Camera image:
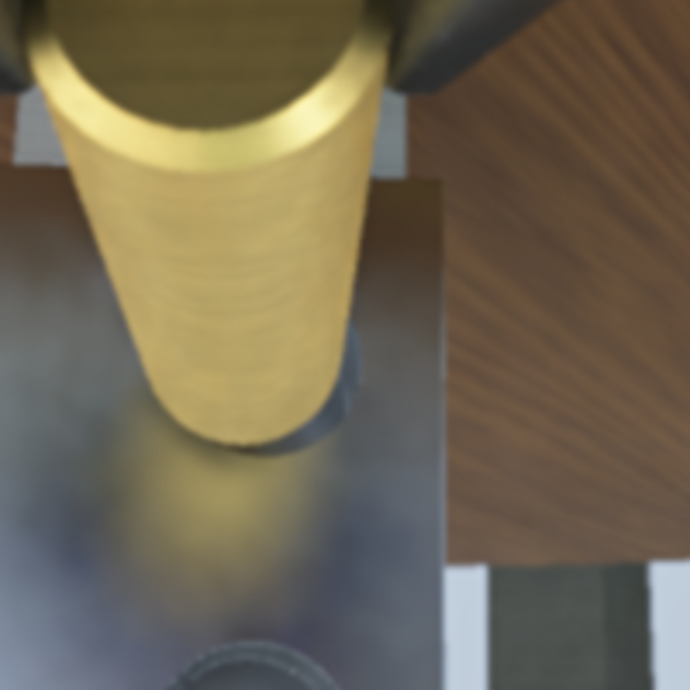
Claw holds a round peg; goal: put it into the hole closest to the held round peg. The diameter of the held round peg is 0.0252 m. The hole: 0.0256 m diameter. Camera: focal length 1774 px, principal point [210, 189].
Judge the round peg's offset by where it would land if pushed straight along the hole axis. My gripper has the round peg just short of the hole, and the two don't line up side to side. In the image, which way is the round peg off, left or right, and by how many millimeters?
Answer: Left, 3 mm

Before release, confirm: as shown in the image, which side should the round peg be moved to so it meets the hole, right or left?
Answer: Right

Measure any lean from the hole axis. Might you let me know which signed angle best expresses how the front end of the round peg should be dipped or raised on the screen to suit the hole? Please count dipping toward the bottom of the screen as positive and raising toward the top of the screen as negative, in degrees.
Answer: +2°

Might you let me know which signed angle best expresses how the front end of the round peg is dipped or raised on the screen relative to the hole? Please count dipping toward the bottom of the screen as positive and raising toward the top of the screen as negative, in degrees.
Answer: -2°

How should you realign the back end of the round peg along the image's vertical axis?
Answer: Tilt it up

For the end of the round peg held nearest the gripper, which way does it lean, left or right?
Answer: left

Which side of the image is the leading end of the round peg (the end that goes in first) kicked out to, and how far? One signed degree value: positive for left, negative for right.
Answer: -2°
